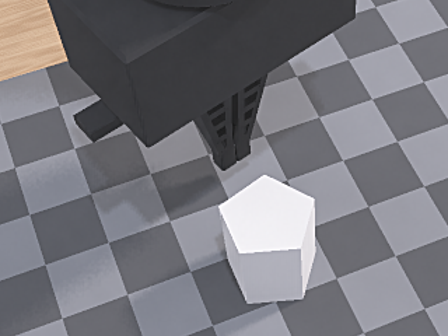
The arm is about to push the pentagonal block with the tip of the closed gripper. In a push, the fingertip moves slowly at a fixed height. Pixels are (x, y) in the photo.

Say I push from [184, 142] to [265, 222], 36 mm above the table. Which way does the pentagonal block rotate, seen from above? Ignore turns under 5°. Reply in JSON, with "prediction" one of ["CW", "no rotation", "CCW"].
{"prediction": "no rotation"}
